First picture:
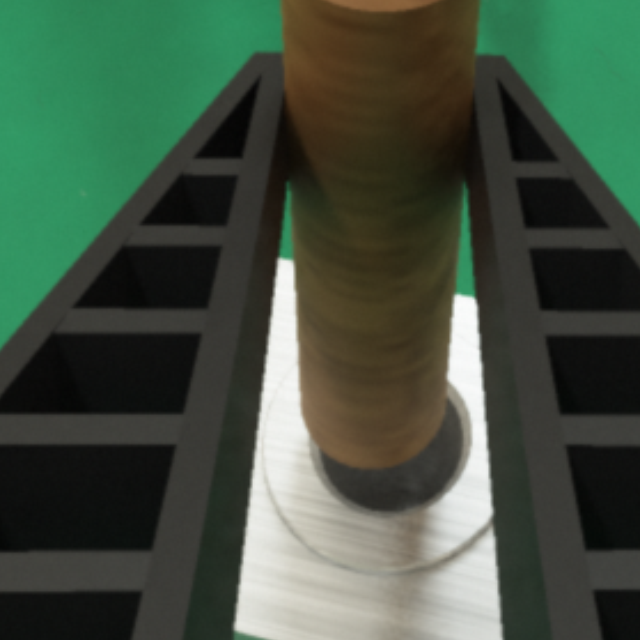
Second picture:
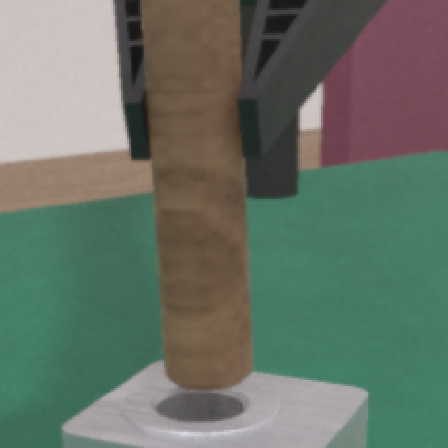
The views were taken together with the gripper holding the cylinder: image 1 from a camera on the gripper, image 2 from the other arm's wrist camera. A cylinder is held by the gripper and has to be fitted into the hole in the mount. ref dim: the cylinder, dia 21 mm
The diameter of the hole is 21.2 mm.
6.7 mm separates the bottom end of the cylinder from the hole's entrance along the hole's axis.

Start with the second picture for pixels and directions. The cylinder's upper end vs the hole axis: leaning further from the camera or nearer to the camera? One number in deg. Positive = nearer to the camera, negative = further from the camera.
-1
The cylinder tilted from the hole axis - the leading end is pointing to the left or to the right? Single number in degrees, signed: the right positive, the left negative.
3
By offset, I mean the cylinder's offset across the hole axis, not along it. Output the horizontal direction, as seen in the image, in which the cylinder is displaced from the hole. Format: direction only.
right
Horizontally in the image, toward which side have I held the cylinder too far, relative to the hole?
The right.
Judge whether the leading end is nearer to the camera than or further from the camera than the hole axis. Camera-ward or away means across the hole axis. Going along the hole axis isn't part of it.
nearer
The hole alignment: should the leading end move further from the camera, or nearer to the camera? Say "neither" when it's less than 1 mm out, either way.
further
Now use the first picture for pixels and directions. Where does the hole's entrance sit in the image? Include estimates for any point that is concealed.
(390, 433)
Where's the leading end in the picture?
(372, 402)
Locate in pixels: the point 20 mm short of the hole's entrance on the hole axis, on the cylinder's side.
(386, 357)
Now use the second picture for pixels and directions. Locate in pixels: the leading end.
(209, 378)
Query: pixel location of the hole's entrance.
(200, 402)
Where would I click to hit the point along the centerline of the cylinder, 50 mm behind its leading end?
(198, 166)
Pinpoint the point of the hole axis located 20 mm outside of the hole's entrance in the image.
(200, 322)
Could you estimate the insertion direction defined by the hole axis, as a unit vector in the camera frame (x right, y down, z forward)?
[0.00, 0.96, 0.28]
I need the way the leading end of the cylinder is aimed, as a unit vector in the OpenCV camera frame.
[0.05, 0.97, 0.25]
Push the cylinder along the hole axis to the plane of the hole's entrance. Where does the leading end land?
(209, 404)
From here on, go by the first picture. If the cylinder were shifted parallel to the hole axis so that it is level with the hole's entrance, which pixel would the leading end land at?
(374, 427)
